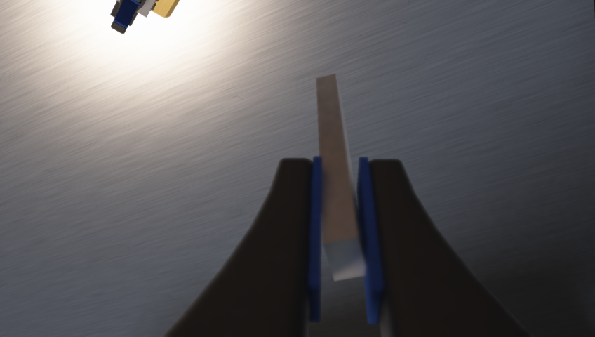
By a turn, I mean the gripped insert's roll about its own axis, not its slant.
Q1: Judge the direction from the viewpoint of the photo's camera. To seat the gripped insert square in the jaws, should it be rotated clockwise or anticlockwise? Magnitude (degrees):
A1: clockwise, 14 deg
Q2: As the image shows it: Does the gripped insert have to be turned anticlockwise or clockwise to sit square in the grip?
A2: clockwise
